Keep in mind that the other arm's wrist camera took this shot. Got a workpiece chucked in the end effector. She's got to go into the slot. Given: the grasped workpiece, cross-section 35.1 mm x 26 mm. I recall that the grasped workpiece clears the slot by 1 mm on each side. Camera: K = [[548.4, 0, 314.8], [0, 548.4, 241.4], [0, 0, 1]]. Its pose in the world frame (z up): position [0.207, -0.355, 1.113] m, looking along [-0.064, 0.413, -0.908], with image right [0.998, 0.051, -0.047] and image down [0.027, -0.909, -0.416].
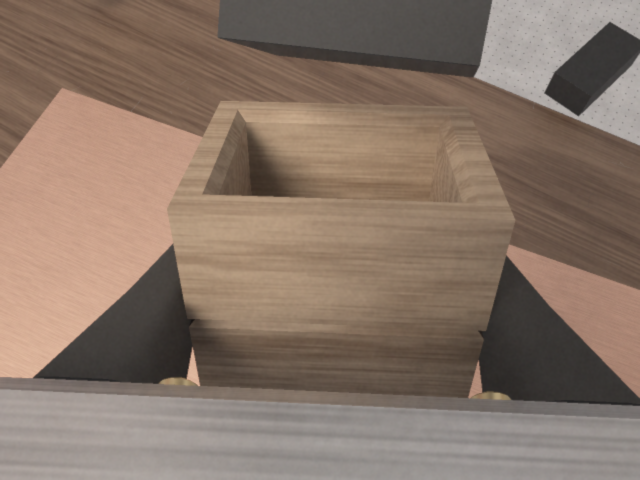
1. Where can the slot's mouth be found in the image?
(341, 149)
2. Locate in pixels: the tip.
(358, 60)
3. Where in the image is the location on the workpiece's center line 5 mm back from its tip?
(363, 25)
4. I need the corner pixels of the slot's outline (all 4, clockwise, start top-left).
(245, 113), (440, 118), (465, 196), (216, 188)
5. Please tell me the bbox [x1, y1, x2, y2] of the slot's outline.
[216, 113, 465, 196]
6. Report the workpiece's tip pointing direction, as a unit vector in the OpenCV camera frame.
[-0.12, 0.96, 0.26]
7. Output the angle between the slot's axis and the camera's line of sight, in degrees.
63
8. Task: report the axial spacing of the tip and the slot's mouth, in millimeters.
15
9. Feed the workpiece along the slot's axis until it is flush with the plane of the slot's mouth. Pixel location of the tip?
(354, 150)
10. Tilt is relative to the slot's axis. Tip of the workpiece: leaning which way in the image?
Left
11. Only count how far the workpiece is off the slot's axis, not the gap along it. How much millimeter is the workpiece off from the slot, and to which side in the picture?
2 mm to the right
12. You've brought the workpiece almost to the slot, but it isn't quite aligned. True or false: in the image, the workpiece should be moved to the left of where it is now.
True
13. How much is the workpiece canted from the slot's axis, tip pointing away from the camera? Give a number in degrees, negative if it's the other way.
-21
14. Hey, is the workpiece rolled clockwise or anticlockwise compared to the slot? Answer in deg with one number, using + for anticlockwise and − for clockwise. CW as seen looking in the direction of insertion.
-12
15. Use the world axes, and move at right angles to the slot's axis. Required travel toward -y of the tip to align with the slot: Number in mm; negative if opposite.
0
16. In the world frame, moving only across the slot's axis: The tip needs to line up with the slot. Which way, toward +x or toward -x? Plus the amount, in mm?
2 mm -x
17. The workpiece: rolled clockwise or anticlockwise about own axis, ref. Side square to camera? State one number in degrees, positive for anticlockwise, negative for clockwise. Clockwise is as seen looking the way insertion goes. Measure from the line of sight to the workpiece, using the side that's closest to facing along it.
-10
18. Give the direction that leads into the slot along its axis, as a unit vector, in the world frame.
[-0.02, -0.49, -0.87]
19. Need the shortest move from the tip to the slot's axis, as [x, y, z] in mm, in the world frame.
[-2.2, 0.1, 0.0]
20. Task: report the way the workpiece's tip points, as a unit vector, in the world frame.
[-0.11, -0.77, -0.63]
